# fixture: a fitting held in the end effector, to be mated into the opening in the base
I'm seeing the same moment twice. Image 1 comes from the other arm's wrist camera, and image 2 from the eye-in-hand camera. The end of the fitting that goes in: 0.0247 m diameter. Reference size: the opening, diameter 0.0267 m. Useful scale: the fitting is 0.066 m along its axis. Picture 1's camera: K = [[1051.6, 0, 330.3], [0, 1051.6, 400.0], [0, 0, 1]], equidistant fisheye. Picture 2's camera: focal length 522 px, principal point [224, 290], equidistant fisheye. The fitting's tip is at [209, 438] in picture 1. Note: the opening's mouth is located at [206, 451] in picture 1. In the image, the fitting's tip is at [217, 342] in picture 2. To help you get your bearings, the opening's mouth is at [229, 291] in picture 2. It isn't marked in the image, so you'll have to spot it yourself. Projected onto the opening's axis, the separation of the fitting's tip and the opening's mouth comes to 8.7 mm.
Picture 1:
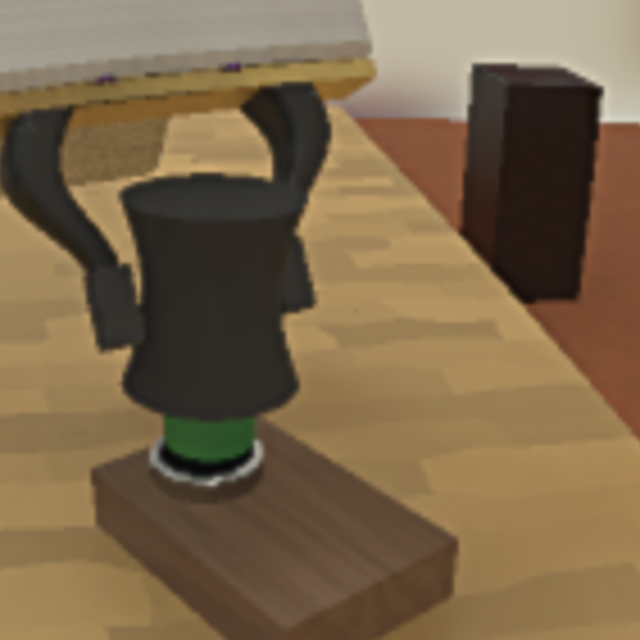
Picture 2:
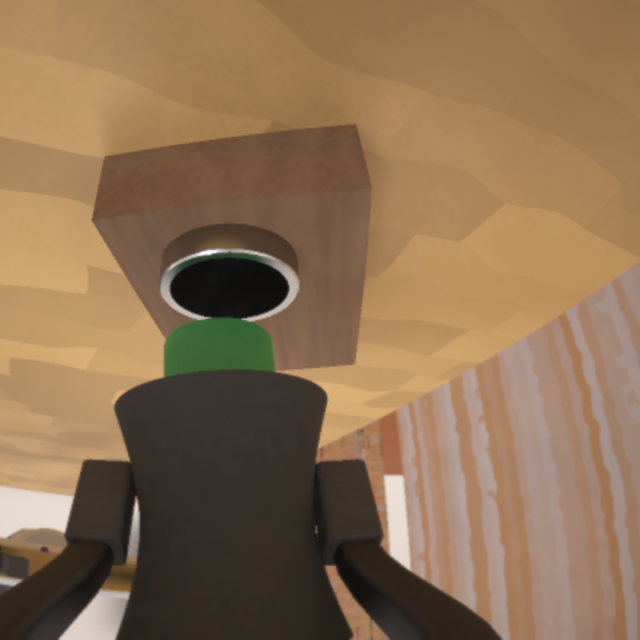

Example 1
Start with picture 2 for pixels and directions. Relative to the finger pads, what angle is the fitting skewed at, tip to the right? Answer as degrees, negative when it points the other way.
-3

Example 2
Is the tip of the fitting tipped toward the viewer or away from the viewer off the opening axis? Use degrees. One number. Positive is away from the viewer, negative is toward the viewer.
1

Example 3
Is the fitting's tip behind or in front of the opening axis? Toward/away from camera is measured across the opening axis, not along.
Behind

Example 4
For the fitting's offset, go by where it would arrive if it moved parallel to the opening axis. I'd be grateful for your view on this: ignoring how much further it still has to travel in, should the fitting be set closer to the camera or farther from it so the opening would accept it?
closer

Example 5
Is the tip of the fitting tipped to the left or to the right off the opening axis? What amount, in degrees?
3° left

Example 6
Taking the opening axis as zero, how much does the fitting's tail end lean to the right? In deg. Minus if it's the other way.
3
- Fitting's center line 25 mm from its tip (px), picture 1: [210, 350]
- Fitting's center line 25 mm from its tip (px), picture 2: [223, 449]
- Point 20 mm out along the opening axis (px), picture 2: [229, 375]
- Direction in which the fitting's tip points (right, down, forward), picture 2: [-0.05, -0.85, 0.53]
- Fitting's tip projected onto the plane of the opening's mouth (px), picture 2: [218, 309]
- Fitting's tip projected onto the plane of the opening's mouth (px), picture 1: [210, 466]

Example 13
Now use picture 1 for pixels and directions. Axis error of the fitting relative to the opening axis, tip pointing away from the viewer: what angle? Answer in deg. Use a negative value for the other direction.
-2

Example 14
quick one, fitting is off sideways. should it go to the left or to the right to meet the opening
to the left
